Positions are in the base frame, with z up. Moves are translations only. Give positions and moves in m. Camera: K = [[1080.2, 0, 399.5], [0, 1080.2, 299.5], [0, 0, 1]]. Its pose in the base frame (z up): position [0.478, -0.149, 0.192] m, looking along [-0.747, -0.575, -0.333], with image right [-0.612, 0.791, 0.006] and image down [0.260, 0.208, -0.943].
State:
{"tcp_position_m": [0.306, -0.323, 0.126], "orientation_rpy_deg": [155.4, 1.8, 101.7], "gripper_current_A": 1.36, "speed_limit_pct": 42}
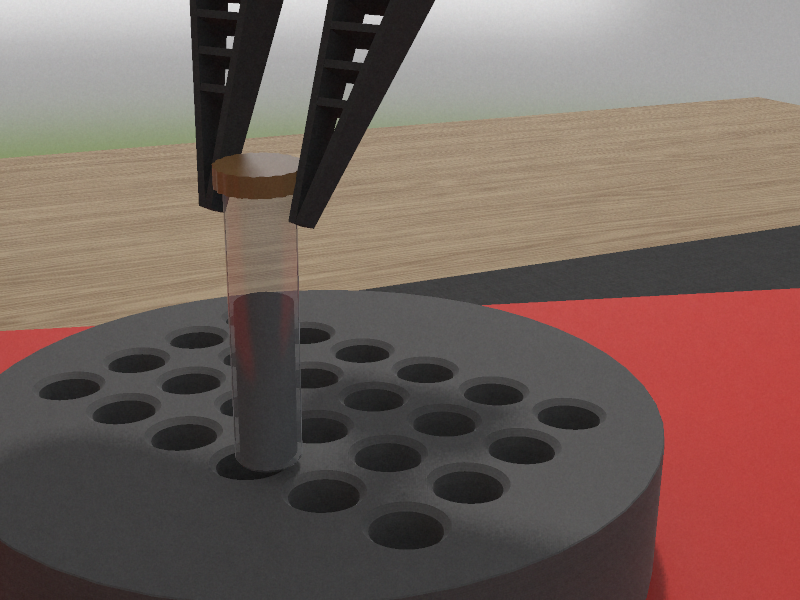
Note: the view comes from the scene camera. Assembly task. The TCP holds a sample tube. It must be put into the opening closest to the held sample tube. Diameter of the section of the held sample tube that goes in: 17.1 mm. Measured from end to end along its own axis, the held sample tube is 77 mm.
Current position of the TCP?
[0.306, -0.323, 0.126]
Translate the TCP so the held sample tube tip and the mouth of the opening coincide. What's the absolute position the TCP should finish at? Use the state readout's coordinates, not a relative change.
[0.307, -0.329, 0.124]
